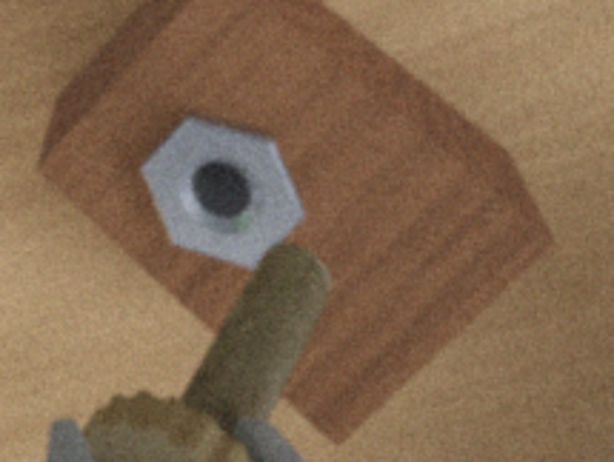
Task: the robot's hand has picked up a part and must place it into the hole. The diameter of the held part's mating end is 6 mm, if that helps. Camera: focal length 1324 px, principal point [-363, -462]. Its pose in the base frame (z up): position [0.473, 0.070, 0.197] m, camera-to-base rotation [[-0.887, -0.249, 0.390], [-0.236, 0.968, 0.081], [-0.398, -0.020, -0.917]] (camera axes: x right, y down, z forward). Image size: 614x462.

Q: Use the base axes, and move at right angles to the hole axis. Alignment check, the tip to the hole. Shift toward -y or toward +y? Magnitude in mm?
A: +y, 8.8 mm

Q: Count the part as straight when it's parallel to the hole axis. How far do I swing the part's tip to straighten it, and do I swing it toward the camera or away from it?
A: 6°, away from the camera

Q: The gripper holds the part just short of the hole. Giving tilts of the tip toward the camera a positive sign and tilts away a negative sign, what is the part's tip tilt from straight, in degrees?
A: +6°

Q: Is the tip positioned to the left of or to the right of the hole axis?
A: right

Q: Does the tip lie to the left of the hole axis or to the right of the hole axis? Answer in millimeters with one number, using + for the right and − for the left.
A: 6.8

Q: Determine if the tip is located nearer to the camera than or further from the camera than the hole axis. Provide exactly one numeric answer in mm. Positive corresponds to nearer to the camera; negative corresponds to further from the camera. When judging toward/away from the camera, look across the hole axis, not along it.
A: 7.1

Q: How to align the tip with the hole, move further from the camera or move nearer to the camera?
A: further

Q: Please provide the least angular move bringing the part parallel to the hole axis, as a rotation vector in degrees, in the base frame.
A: [11, -15, 0]

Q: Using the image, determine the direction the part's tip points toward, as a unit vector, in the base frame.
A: [-0.26, -0.19, -0.95]

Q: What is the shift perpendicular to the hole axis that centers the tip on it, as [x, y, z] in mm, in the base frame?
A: [4.3, 8.8, 0.0]

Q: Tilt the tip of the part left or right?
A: Left

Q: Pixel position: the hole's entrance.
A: [221, 194]

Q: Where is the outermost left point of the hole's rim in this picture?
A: [190, 190]

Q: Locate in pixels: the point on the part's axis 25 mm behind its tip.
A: [210, 435]

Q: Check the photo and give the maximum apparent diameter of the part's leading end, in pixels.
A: 77 px

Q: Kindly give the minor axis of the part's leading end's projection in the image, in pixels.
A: 51 px

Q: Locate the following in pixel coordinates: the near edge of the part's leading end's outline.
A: [294, 241]

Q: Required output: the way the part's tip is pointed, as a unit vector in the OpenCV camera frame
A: [0.65, -0.10, 0.75]

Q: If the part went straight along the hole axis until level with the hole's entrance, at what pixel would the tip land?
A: [281, 139]

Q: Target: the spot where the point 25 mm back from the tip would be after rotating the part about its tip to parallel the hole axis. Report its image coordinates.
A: [317, 433]

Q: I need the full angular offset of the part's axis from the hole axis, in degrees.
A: 19°

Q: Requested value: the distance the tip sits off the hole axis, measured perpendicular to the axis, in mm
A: 9.8 mm
